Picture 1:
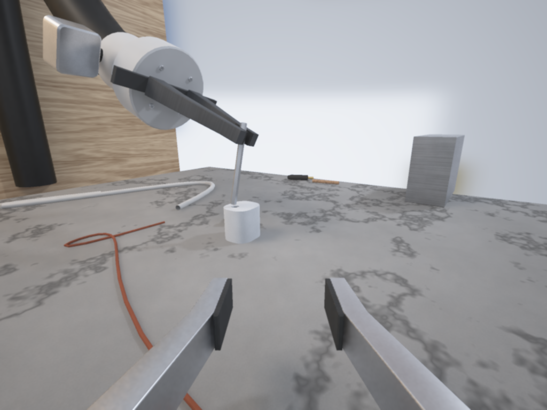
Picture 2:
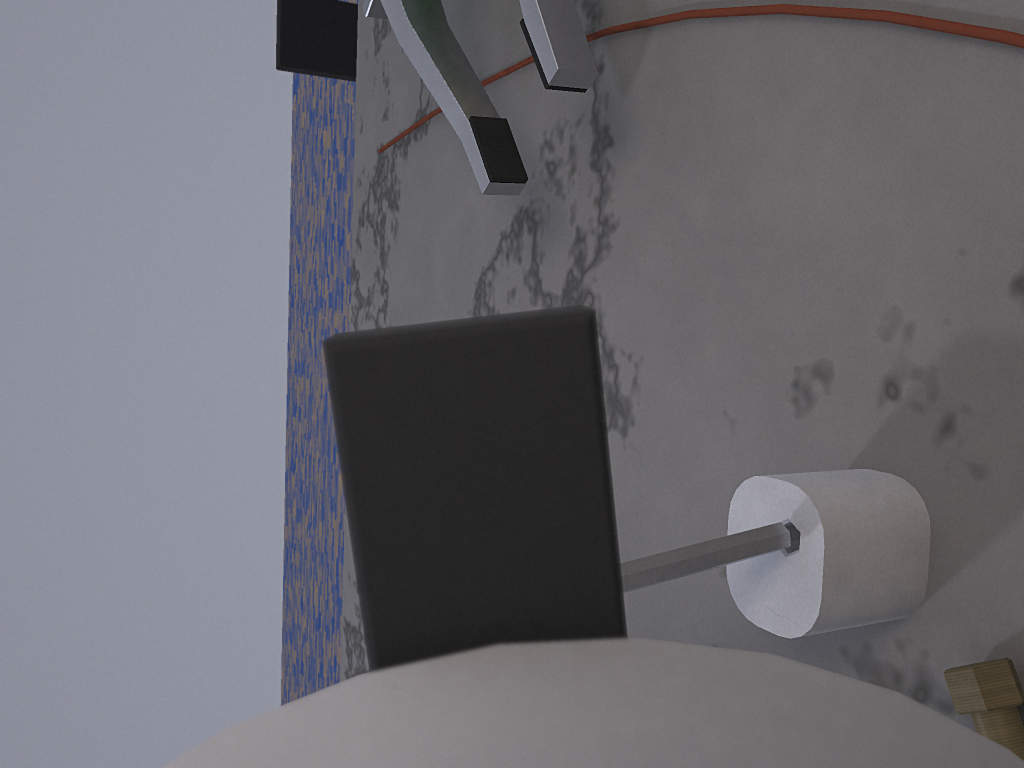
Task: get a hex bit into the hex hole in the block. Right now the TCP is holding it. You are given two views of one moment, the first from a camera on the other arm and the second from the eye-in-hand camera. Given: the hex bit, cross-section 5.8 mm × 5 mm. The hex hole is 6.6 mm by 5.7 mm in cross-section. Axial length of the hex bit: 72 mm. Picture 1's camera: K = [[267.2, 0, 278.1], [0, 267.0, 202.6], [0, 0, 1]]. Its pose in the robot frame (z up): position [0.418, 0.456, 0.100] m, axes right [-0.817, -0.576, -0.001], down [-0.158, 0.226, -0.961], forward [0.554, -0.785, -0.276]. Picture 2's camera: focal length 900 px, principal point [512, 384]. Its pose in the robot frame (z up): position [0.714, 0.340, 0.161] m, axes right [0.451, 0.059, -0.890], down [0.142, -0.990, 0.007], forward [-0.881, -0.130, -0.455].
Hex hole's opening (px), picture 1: [235, 206]
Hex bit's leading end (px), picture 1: [233, 204]
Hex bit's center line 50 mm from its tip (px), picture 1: [240, 148]
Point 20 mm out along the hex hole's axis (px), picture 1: [234, 184]
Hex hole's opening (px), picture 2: [787, 538]
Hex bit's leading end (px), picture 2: [783, 535]
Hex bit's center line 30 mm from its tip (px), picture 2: [652, 570]
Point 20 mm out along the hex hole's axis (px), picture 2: [708, 547]
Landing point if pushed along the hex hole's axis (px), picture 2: [791, 534]
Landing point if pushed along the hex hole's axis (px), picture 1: [233, 206]
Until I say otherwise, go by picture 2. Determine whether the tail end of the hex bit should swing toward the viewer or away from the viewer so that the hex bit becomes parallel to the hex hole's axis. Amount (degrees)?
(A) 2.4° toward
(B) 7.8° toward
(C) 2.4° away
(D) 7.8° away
B
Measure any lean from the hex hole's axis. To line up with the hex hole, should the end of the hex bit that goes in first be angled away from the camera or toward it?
away
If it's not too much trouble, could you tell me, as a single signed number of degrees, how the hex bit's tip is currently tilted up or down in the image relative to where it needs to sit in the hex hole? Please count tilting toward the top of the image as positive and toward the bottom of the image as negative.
+7.0°
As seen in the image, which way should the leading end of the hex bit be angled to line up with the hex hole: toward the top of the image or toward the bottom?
bottom
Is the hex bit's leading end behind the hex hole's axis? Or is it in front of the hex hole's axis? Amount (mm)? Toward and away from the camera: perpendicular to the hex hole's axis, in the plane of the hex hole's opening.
In front, 1 mm
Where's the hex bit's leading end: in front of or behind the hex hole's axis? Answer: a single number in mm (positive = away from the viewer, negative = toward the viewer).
-1
